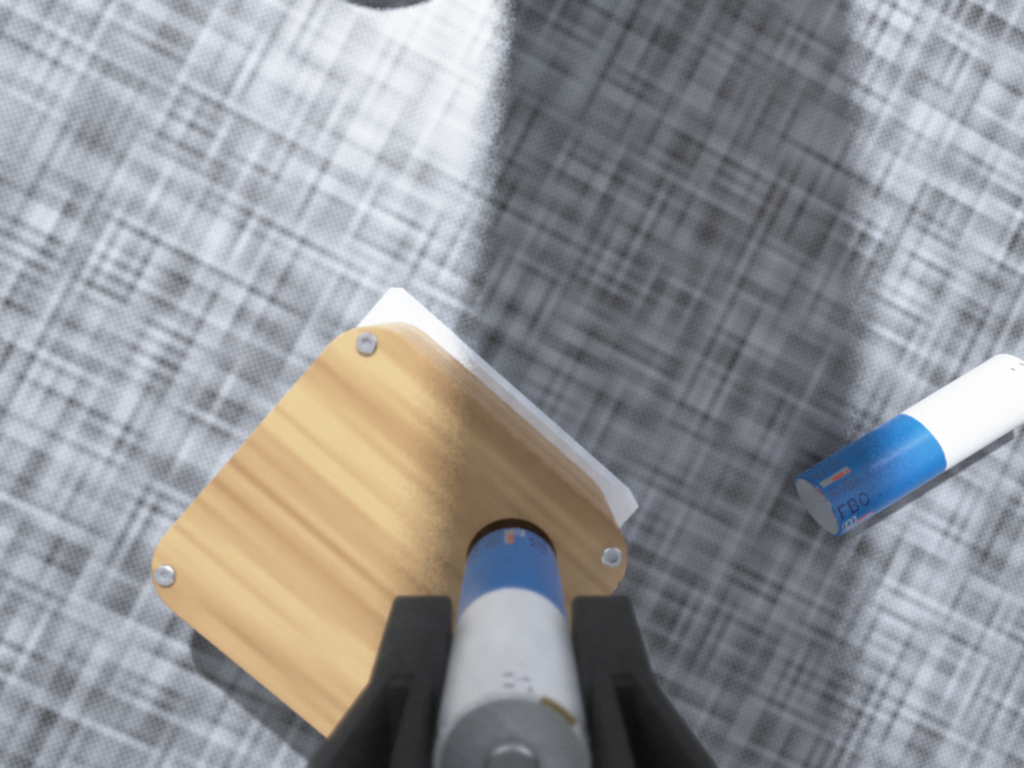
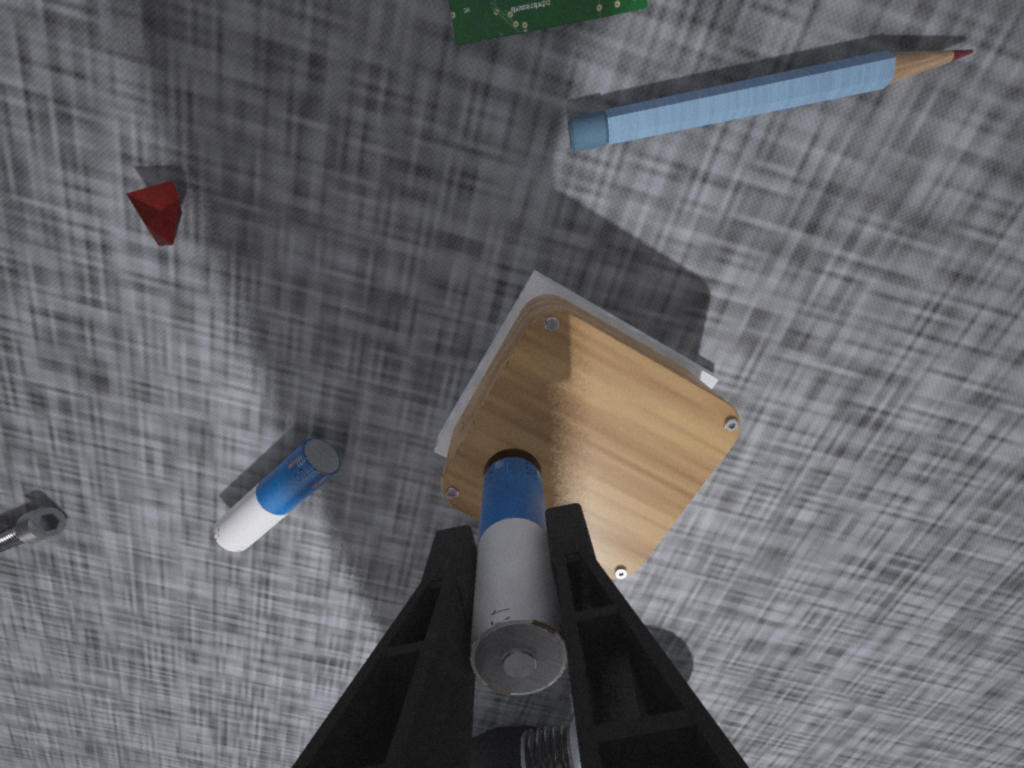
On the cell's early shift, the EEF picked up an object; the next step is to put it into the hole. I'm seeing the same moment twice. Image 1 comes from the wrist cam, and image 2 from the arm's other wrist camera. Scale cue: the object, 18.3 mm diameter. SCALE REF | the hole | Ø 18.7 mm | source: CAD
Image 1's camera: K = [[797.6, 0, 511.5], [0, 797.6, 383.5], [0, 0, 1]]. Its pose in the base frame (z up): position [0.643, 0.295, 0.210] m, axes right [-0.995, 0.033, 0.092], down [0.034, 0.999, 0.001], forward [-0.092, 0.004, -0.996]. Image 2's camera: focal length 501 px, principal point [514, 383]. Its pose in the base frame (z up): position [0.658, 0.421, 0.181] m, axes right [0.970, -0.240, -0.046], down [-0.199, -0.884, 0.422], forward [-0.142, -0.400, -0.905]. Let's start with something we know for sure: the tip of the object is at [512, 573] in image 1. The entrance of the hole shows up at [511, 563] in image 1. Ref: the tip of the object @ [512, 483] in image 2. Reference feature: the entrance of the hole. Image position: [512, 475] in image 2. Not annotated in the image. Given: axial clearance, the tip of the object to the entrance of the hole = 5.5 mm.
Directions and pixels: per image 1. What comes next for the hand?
It's lined up and straight, so push it straight in.
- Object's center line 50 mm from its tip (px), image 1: [512, 701]
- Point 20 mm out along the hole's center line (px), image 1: [511, 600]
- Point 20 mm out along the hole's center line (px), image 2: [513, 509]
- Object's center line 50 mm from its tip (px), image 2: [516, 600]
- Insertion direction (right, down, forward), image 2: [-0.02, -0.31, 0.95]
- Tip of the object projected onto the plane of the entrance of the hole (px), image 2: [512, 474]
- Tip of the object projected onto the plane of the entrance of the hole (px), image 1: [512, 563]
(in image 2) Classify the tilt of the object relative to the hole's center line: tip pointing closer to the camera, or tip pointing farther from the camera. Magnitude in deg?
0 degrees
